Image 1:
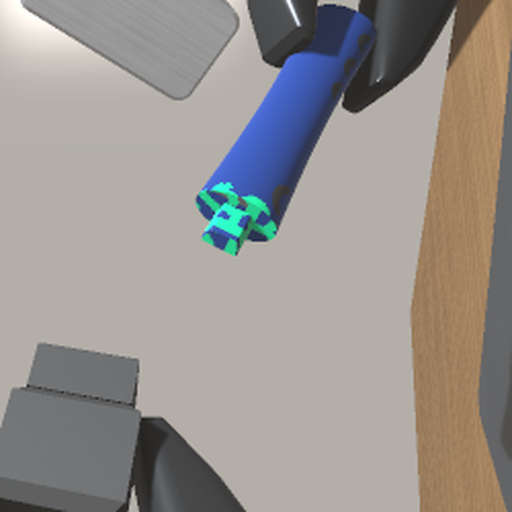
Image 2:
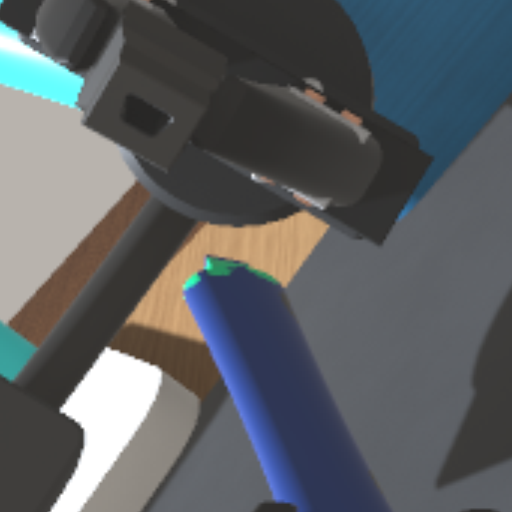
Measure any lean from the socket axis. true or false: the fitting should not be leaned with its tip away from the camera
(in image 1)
false
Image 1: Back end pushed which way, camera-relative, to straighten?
Toward the camera.
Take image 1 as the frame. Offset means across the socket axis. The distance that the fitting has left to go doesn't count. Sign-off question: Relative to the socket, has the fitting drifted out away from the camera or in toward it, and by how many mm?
In toward the camera, 4.0 mm
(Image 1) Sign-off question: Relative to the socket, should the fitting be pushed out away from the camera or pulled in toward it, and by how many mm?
Out away from the camera, 4.0 mm
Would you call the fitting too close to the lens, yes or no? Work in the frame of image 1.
Yes
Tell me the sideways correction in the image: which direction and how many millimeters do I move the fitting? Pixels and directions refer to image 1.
Left, 15.6 mm
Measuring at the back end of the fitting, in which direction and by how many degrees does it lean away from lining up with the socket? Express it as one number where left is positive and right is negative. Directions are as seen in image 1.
-15°
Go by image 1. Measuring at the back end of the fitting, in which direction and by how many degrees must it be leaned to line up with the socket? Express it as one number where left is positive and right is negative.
+15°
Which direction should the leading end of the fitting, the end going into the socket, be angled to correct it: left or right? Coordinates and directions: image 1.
right
